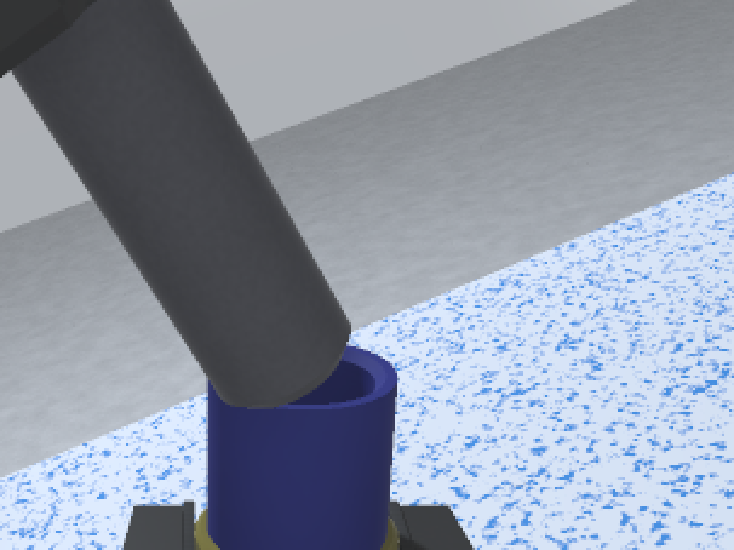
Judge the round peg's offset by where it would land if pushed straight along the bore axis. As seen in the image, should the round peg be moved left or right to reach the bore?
Right
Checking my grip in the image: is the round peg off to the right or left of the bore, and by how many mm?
Left, 1.1 mm
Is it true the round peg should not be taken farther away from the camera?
No
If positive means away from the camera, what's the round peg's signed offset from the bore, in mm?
-12.7 mm
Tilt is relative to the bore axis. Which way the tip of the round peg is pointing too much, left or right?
It points too much to the right.
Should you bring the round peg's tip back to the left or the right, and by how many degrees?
The left, 29°
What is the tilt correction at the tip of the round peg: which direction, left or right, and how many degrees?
Left, 29°
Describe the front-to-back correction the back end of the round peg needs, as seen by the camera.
Leaning away from the camera
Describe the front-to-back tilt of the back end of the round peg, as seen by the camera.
Leaning toward the camera
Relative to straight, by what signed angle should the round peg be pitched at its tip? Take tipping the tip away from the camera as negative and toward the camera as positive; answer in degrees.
+10°
